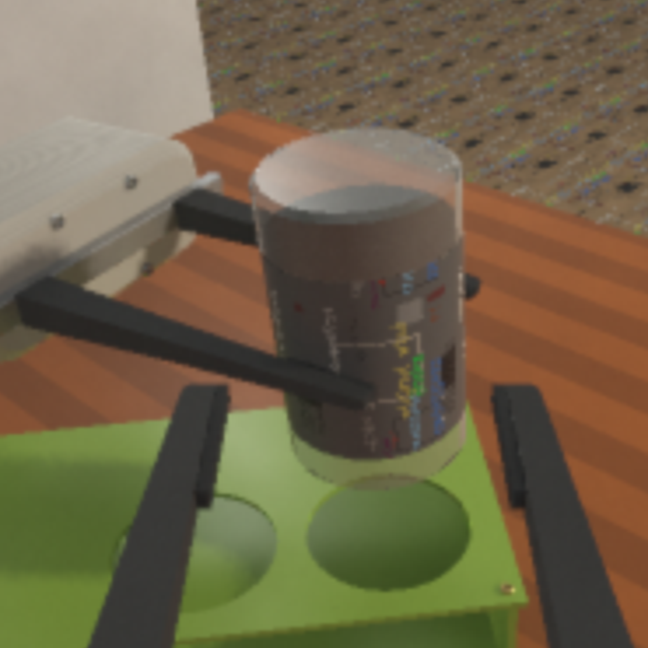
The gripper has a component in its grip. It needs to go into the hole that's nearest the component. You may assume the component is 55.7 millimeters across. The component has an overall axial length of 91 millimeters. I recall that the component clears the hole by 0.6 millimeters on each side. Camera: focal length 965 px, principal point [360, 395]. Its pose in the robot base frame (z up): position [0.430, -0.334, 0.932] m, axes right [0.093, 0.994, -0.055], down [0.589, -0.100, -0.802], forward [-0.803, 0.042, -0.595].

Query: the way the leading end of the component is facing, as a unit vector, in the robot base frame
[-0.01, 0.03, -1.00]
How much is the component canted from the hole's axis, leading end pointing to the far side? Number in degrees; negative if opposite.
0.8
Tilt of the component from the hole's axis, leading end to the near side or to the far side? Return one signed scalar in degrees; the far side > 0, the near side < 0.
0.8
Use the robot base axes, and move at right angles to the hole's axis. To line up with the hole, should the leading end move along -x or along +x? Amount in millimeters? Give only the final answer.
-x, 0.1 mm
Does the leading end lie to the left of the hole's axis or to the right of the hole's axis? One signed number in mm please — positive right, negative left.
-1.4
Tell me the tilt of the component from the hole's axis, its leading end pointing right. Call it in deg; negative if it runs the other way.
1.5
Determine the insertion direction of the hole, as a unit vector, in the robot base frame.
[0.00, 0.00, -1.00]
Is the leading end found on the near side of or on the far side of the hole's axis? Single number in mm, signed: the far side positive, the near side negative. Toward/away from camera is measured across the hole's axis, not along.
-0.3
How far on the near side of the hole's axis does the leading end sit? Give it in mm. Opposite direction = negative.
0.3
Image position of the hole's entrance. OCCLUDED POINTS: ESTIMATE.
[388, 528]
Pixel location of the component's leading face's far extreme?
[376, 386]
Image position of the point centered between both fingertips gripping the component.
[427, 339]
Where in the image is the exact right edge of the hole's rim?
[470, 524]
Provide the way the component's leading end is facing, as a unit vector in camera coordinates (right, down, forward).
[0.08, 0.79, 0.61]
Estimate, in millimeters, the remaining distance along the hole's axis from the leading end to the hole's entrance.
41.8 mm
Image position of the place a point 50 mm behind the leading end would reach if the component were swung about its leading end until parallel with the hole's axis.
[370, 299]
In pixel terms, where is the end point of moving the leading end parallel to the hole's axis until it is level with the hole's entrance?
[384, 529]
